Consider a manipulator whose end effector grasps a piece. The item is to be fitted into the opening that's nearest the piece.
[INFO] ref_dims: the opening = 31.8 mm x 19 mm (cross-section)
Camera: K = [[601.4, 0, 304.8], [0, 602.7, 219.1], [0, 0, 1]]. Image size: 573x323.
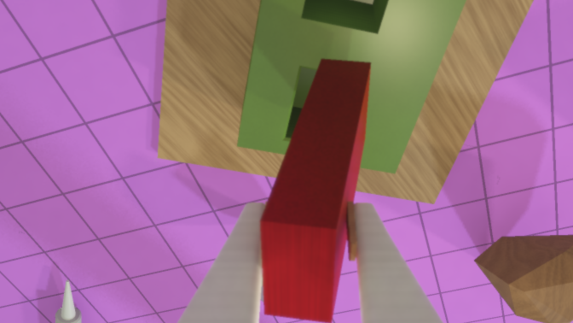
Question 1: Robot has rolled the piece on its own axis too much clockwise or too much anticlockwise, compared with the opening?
anticlockwise
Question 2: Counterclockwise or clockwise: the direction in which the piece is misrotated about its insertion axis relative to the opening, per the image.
counterclockwise
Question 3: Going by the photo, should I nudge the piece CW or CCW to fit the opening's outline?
Nudge it 12° CW.
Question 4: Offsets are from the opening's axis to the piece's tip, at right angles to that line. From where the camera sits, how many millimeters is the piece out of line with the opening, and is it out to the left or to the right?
10 mm, to the right
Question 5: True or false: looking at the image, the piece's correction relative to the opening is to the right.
False
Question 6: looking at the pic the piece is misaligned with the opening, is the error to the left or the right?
to the right
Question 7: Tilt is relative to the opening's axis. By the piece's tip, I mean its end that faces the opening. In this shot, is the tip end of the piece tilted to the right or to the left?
It's tilted to the right.
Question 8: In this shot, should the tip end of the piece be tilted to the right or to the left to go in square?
It should be tilted to the left.
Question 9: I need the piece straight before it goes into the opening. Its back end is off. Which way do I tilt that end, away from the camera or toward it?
Away from the camera.
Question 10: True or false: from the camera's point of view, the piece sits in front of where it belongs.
True
